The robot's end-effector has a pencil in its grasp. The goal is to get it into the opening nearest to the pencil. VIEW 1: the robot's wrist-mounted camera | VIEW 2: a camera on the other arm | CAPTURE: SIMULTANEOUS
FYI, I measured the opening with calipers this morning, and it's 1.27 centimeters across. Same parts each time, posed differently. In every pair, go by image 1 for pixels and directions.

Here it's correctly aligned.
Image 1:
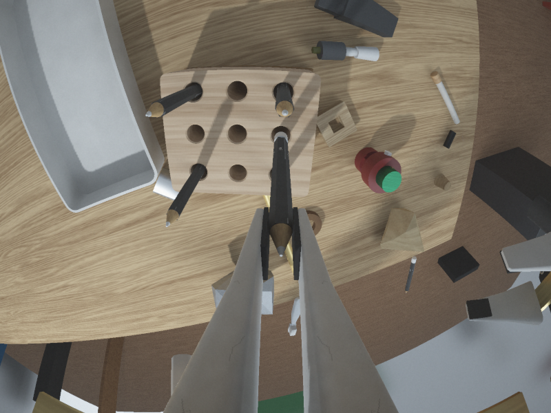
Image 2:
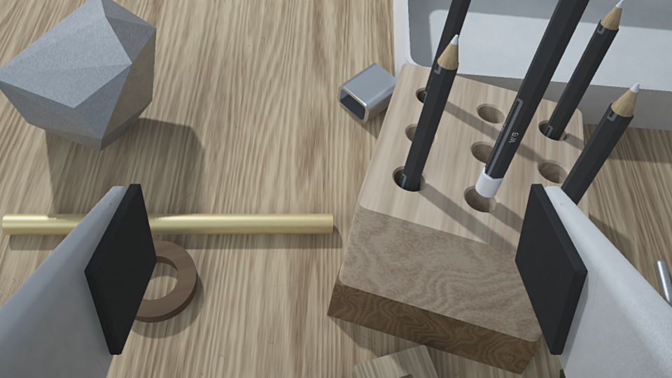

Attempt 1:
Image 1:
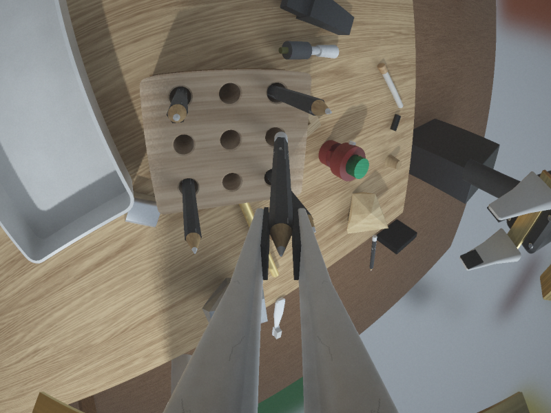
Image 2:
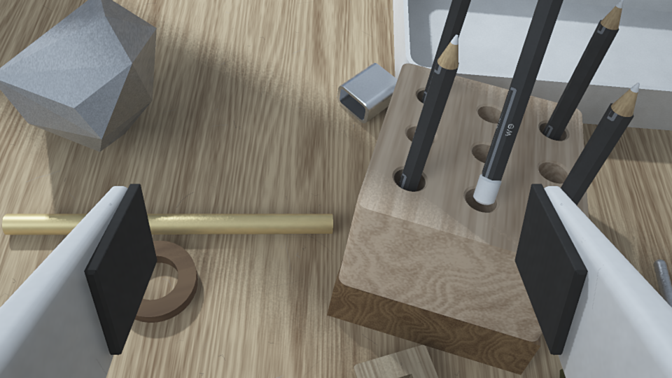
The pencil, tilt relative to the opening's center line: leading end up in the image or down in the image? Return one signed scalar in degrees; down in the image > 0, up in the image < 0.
-1
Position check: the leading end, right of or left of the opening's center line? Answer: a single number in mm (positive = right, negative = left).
3.2
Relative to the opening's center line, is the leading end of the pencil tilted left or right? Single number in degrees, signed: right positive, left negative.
20
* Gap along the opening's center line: 2.0 mm
